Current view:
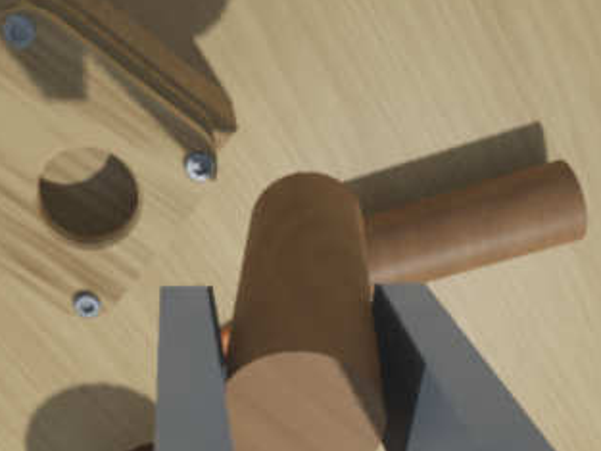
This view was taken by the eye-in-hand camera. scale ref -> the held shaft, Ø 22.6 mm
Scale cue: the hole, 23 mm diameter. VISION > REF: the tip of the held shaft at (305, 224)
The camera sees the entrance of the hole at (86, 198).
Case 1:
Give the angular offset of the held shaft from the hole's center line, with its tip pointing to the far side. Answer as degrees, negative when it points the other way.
0
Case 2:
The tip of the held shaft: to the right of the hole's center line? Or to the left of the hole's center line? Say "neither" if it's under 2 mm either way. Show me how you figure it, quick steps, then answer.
Tip at (305, 224), hole at (86, 198)
Gap along the axis ≈ 13.0 mm
Pushed straight in, it lands at (296, 200)
Its miss has a component of 209.9 px right
Scale that way ≈ 4.53 px/mm
Offset = 209.9 / 4.53 = 46.3 mm
So: Right
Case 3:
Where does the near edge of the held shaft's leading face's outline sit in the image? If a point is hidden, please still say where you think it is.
(307, 171)
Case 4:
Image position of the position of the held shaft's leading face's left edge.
(250, 224)
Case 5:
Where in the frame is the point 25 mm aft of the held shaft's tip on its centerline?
(303, 280)
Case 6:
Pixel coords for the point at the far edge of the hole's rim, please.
(92, 246)
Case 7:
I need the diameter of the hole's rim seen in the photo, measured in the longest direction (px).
104
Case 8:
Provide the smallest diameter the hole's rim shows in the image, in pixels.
96
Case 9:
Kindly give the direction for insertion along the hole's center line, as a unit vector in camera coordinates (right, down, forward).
[0.04, -0.53, 0.85]
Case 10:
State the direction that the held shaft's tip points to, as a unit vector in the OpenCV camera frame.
[0.19, -0.53, 0.83]
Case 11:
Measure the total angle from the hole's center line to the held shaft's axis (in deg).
9
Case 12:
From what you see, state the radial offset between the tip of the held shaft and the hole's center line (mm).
46.4
